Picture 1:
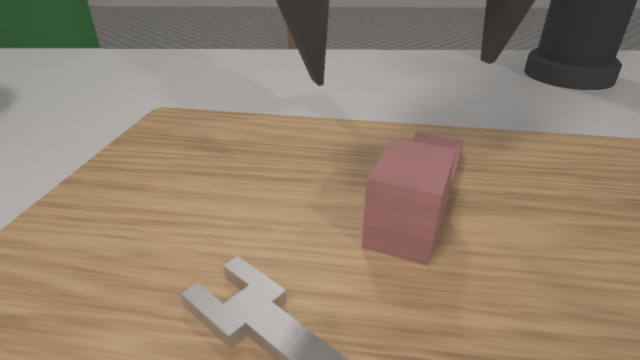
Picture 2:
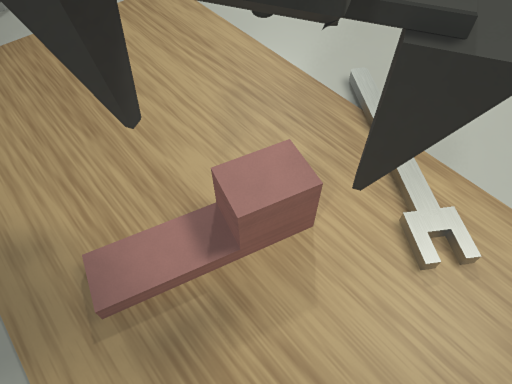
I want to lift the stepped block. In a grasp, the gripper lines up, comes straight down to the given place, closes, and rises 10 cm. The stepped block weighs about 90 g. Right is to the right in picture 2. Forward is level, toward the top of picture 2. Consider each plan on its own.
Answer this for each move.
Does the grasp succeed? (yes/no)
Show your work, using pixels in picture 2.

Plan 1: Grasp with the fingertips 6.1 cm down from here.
Open fingertips: [166, 204] and [329, 255]
Their height above the table: 2.1 cm
Way in: clear.
The fingers overlap it by 2.2 cm from their tips.
They meet a corner or a slope.
That's too steep for friction to hold.
Answer: no

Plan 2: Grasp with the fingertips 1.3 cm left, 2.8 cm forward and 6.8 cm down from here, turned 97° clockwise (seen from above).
Open fingertips: [177, 258] and [258, 144]
Their height above the table: 1.3 cm
Way in: clear.
The fingers overlap it by 2.9 cm from their tips.
They meet a corner or a slope.
That's too steep for friction to hold.
Answer: no

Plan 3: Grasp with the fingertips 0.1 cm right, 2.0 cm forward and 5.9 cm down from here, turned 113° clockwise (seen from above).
Open fingertips: [182, 251] and [298, 152]
Their height above the table: 2.2 cm
Way in: clear.
The fingers overlap it by 2.0 cm from their tips.
Width at the pads: 5.2 cm
Once gripped, the pads press on it about 10° from head-on.
Weight: about 90 g
Center of mass: [235, 215], 2.1 cm horizontally from the middle of where it's gripped
The pads can hold that.
Answer: yes
